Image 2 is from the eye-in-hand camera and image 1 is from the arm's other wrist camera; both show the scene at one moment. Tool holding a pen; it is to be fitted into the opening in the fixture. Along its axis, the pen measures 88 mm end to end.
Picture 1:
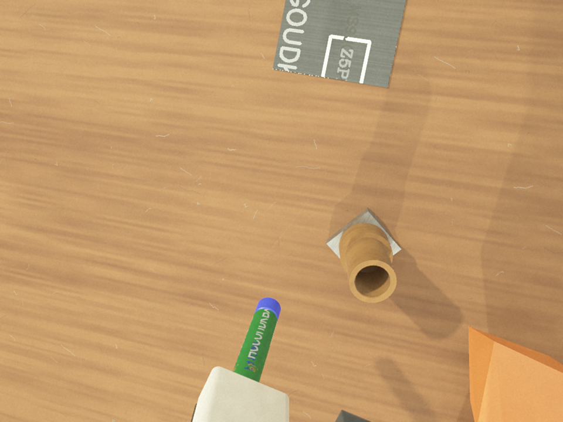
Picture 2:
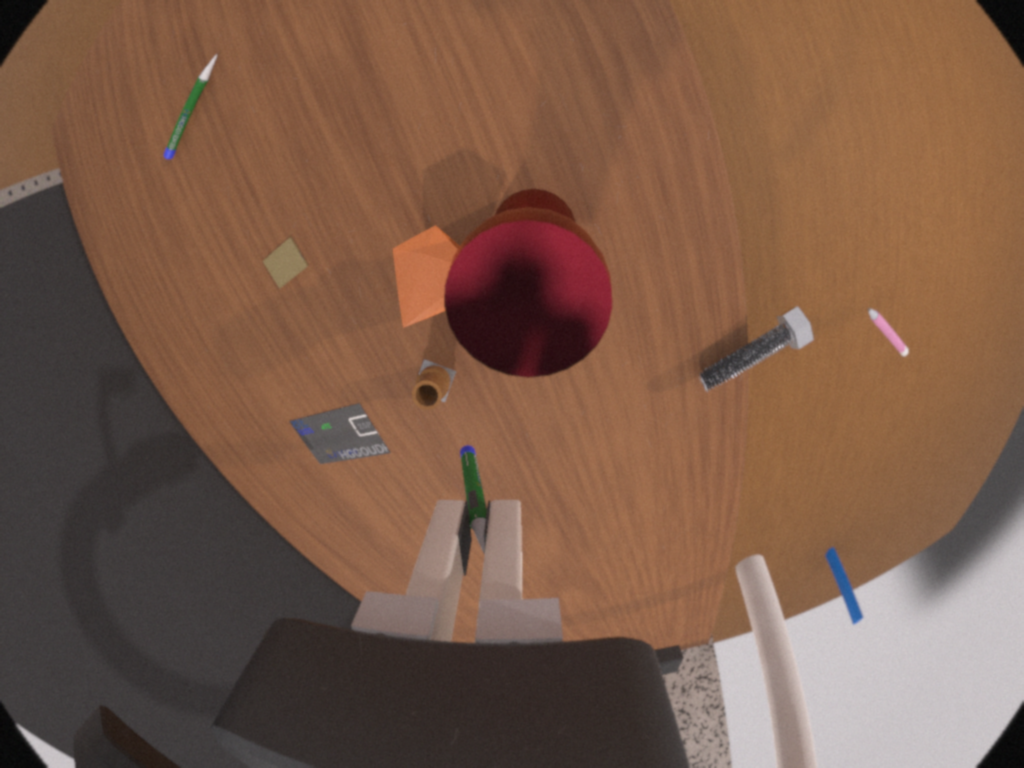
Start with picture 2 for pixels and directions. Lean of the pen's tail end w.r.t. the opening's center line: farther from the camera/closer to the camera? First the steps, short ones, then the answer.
Leading end at (467, 451)
50 mm back along its center line: (475, 500)
If it were straight, that would be at (463, 494)
The difference has a component of 3.6 px farther from the camera
At about 1.73 px/mm, that's 3.6 / 1.73 = 2.1 mm
Its tail end leans asin(2.1 / 50) = 2° that way, so its leading end points closer to the camera
Answer: Farther
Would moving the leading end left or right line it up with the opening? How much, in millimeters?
Left, 32.7 mm
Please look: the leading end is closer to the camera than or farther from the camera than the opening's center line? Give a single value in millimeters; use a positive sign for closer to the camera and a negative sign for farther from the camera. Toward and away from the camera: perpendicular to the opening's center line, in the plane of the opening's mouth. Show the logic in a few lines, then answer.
Picture 2: leading end at (467, 451), opening at (426, 395)
Picture 1: leading end at (269, 306), opening at (372, 281)
Let g be the gap along the axis, d the offset away from picture 2's camera, and s the offset to the right in picture 2
s ≈ 32.7 mm
In picture 2 it looks 18.0 mm out along the axis: 0.32 g + 0.92 d - 0.21 s = 18.0
In picture 1 it looks 0.3 mm out along the axis: 0.45 g - 0.77 d + 0.45 s = 0.3
Solving: g = 8.9 mm, d = 23.9 mm
Answer: -23.9
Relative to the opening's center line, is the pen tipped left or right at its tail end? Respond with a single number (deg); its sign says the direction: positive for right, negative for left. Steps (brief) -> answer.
Leading end at (467, 451)
50 mm back along its center line: (475, 500)
If it were straight, that would be at (463, 494)
The difference has a component of 14.1 px right
At about 2.05 px/mm, that's 14.1 / 2.05 = 6.9 mm
Its tail end leans asin(6.9 / 50) = 8° that way, so its leading end points left
Answer: 8
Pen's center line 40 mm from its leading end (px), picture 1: (246, 373)
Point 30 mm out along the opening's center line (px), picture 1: (382, 320)
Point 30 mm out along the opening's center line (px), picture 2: (418, 411)
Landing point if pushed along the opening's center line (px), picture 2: (468, 444)
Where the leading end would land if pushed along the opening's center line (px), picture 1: (270, 295)
